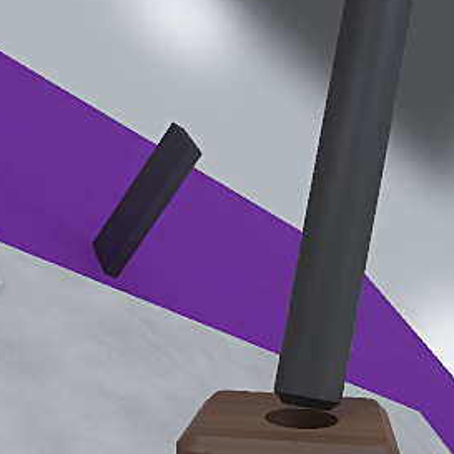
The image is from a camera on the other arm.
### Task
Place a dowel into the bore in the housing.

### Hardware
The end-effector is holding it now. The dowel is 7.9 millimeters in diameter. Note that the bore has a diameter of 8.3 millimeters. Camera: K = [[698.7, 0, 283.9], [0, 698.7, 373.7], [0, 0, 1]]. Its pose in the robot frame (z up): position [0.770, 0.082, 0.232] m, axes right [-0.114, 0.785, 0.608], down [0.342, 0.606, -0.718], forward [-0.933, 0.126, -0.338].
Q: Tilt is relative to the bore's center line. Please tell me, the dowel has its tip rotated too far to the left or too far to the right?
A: Too far to the left.
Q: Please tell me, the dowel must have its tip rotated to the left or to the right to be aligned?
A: To the right.
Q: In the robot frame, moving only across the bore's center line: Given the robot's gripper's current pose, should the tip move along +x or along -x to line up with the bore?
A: +x
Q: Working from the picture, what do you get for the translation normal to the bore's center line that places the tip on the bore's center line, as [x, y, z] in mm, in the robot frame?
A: [1.8, -0.3, 0.1]
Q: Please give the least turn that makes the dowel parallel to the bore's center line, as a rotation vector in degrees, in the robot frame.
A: [6, 11, 9]
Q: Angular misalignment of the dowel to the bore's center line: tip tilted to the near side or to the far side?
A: Near side
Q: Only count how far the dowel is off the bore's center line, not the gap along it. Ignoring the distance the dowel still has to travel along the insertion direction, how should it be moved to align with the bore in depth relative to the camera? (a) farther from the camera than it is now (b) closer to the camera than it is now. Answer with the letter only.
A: b
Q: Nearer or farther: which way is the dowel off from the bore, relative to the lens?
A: Farther
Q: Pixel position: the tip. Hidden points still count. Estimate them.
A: (305, 406)
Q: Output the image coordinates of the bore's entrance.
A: (301, 418)
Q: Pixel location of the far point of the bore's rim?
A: (302, 408)
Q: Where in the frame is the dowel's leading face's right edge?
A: (329, 411)
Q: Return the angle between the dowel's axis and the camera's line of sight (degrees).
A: 89
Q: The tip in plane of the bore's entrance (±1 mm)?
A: Yes
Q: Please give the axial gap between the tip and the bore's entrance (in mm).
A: 0.9
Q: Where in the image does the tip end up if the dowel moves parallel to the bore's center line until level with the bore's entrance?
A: (305, 414)
